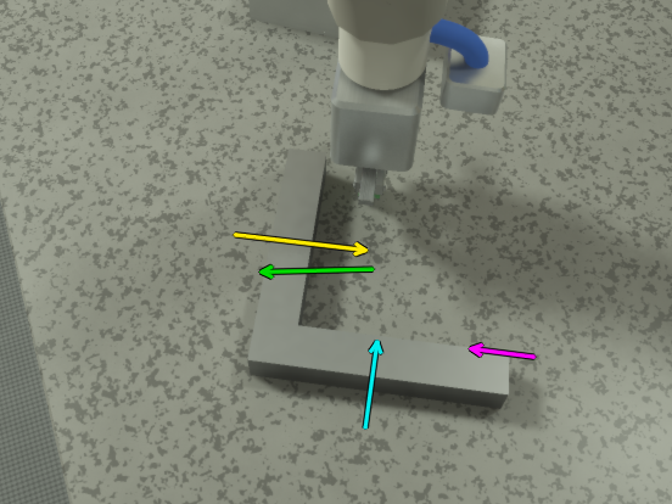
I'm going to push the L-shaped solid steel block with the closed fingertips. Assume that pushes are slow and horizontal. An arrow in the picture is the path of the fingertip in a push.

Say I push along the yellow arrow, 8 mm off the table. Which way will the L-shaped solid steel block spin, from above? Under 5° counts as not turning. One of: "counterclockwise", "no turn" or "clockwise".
clockwise
